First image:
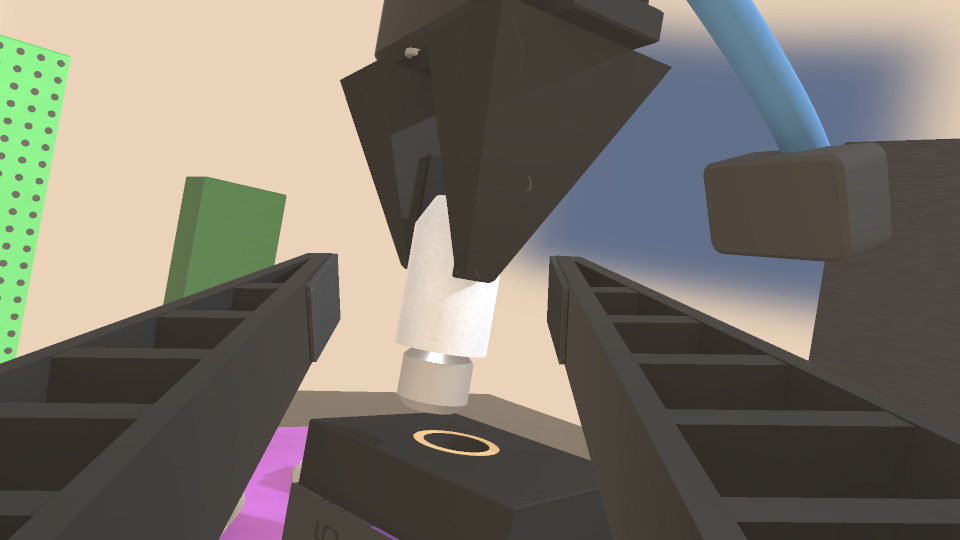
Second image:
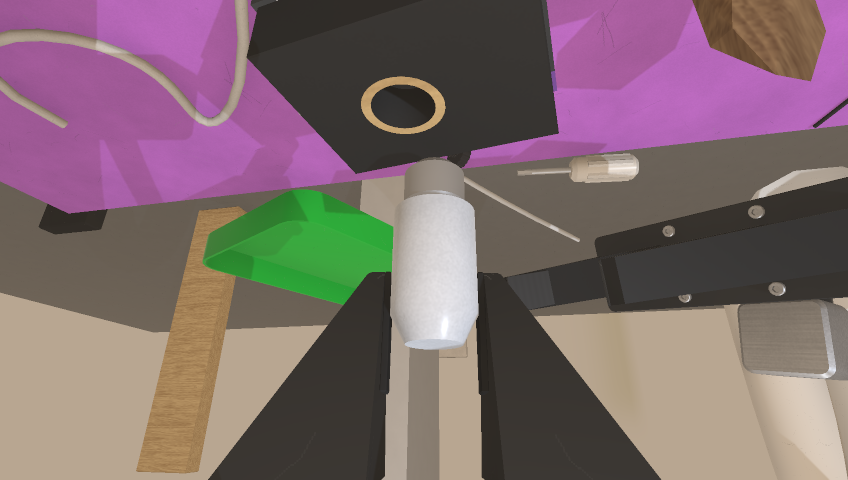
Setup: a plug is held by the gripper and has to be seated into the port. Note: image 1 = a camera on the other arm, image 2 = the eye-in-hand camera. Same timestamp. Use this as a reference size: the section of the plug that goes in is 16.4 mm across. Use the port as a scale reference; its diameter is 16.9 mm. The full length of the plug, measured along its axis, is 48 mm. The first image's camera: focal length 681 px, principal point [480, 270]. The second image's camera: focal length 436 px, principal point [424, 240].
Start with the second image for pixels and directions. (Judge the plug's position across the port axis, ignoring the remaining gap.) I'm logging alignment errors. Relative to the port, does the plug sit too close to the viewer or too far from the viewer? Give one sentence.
It sits too far from the viewer.
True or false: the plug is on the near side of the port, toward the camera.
False
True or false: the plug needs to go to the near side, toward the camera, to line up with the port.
True
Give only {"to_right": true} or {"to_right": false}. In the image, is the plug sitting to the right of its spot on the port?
{"to_right": true}
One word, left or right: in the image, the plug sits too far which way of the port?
right
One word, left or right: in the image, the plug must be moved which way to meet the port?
left
